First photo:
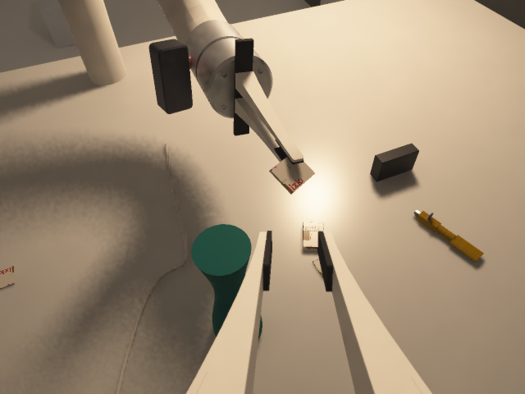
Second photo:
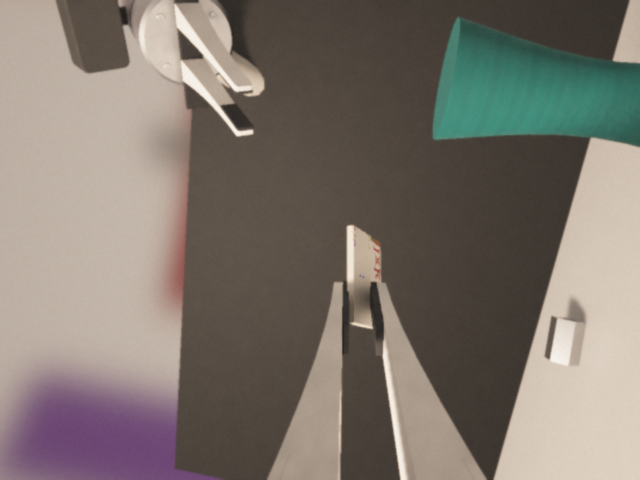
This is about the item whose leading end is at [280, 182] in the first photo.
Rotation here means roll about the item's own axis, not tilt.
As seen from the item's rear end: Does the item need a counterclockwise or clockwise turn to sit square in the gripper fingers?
Clockwise
